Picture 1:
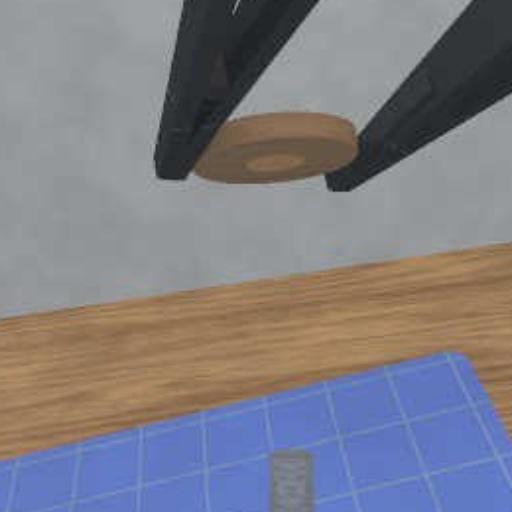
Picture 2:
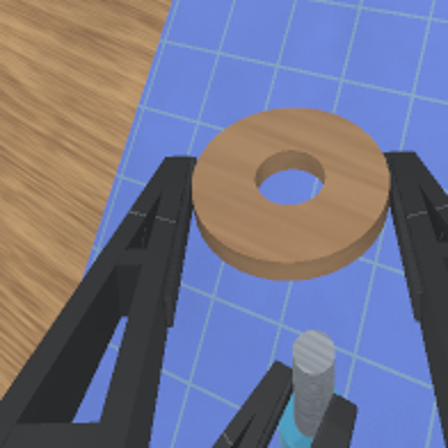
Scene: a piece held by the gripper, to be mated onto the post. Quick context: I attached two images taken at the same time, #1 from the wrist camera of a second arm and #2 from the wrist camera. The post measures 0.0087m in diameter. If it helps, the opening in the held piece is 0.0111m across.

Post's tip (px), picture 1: (290, 454)
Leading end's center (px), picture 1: (275, 163)
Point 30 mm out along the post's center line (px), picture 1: (288, 298)
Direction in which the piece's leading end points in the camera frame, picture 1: [0.10, 0.99, -0.08]
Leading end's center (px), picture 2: (291, 196)
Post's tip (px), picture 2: (313, 351)
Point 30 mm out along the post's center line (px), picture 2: (314, 268)
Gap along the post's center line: 55.1 mm
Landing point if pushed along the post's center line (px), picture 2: (295, 365)
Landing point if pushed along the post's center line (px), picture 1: (279, 459)
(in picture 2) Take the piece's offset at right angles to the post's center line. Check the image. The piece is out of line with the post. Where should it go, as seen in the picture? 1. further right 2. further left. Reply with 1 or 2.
1
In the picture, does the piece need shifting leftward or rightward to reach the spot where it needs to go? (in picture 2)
It needs shifting rightward.
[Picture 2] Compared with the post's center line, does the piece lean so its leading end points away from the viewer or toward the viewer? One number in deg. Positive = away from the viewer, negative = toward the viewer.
-6
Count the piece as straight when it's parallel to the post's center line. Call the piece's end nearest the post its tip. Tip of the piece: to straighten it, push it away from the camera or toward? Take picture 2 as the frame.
Away
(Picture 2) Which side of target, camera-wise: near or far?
Near.
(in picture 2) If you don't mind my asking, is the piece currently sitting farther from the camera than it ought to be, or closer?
closer
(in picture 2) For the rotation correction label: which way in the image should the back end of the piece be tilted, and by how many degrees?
Right, 2°
